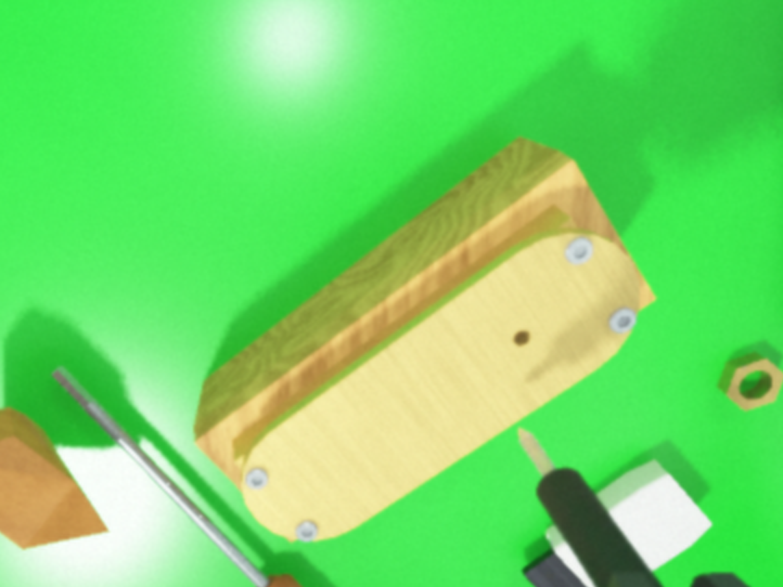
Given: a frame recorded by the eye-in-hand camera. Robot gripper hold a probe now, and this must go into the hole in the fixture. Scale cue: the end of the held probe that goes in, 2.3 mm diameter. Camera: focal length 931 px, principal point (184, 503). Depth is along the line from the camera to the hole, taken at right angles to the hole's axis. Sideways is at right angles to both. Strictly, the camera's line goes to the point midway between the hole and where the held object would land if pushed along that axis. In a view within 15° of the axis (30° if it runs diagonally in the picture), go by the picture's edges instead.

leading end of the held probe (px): (519, 428)
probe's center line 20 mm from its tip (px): (566, 497)
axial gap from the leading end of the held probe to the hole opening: 9.2 mm
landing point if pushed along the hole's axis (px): (502, 402)
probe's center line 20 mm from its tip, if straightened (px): (563, 495)
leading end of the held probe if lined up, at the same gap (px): (541, 361)
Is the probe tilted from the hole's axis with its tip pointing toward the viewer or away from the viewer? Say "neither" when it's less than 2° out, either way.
neither
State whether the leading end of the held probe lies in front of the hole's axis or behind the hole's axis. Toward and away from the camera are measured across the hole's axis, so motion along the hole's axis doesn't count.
behind
